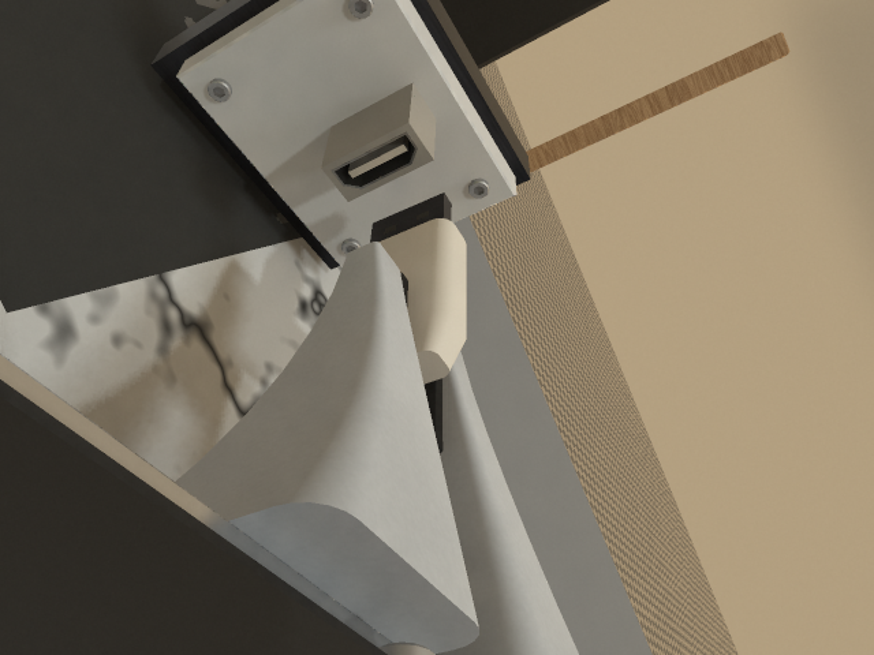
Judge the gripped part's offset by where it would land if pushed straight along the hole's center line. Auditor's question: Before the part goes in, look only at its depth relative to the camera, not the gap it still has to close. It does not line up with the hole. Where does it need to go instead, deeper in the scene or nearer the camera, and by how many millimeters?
Nearer the camera, 7 mm
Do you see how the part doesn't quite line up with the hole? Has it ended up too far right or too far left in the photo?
It's ended up too far right.
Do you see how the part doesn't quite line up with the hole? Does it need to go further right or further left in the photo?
It needs to go further left.
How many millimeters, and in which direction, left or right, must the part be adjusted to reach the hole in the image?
7 mm, left
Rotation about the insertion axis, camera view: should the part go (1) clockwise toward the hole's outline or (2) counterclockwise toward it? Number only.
2
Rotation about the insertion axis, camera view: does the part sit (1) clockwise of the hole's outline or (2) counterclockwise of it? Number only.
1
